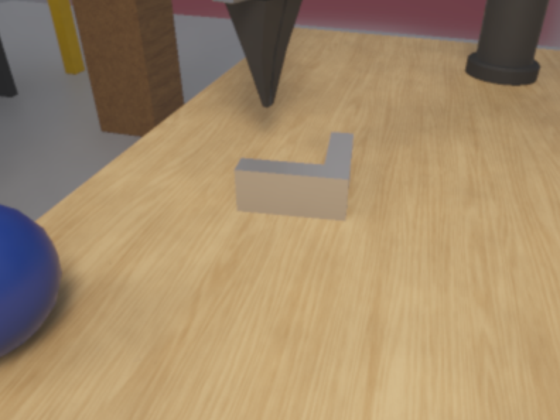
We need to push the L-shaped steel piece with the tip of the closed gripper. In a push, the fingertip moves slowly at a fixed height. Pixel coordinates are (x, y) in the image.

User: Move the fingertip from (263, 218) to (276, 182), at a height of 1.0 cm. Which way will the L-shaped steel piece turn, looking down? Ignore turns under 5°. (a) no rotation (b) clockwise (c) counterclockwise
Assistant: b
